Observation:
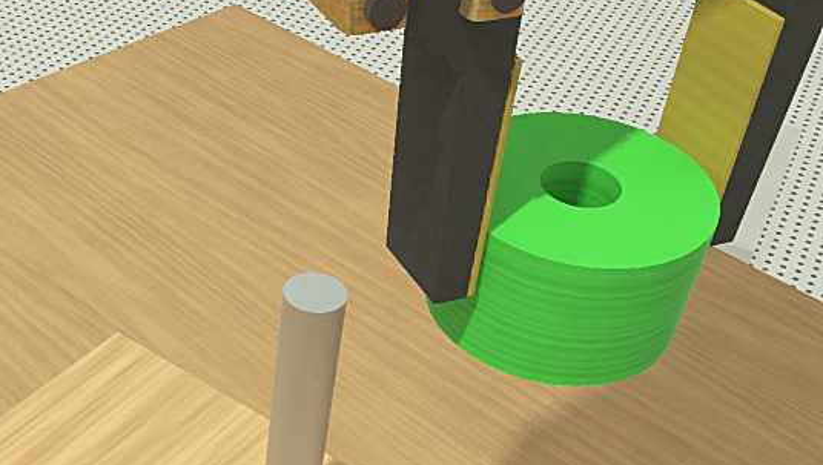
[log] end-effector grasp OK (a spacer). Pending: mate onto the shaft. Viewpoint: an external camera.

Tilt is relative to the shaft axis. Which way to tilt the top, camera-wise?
Away from the camera.
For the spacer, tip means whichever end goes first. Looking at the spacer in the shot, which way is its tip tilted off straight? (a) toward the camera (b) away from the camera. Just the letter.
b
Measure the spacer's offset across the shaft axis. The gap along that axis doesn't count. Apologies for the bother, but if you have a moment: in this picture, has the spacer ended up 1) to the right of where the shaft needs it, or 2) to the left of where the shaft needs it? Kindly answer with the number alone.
1
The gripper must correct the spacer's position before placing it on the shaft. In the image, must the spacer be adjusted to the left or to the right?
To the left
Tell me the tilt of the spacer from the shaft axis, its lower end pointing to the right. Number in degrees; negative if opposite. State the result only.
0
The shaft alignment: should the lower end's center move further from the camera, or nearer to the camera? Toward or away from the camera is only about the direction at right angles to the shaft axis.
Further
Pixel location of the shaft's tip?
(315, 292)
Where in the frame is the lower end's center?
(547, 301)
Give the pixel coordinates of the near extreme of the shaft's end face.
(309, 311)
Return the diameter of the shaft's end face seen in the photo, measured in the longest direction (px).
65
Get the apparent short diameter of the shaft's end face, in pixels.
40
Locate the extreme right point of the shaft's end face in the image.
(347, 298)
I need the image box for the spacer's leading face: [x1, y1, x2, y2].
[424, 226, 674, 387]
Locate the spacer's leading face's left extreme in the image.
(425, 279)
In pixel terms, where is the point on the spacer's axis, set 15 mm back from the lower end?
(569, 223)
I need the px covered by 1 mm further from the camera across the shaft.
3.8
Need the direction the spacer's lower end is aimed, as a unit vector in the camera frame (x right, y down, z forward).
[0.00, 0.72, 0.69]
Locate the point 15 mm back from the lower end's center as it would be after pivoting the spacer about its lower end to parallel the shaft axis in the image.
(570, 220)
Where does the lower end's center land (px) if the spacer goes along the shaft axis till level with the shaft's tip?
(532, 350)
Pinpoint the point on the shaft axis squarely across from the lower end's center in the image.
(321, 243)
